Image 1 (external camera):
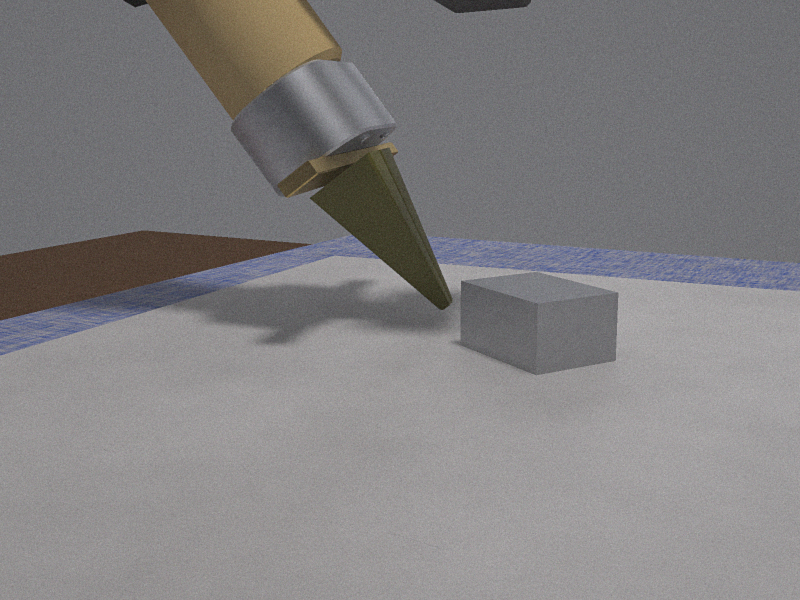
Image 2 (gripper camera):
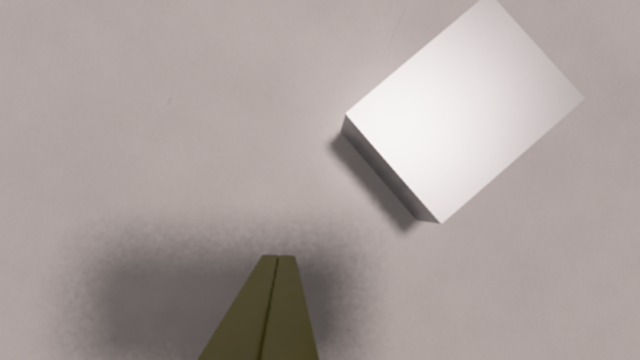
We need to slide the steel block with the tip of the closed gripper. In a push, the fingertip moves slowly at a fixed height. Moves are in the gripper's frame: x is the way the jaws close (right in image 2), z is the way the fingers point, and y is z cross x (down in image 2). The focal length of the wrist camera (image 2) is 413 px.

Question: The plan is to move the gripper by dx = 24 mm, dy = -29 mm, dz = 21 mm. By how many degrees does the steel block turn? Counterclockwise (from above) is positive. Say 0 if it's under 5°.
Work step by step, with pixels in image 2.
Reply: The push goes from (279, 259) to (369, 134).
In image 2, it goes mostly up.
The center of mass is at (449, 117). Projected to the push's height, it's at (442, 121).
The push's line passes left of the center of mass.
Pushing up, left of the center of mass, turns it clockwise.
Answer: -10
